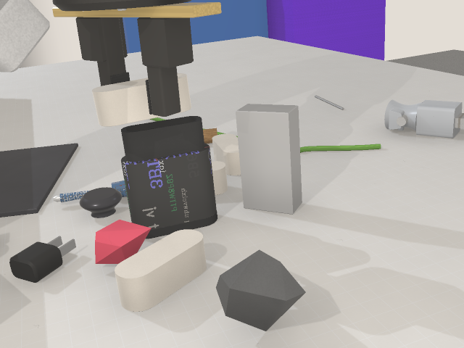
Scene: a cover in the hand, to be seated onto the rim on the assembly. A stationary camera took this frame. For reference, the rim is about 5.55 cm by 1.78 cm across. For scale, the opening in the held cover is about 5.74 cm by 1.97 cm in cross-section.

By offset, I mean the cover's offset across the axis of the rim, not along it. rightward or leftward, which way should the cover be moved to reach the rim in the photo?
rightward
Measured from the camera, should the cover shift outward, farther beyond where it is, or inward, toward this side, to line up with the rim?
Outward
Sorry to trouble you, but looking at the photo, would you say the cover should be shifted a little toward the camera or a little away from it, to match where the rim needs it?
away
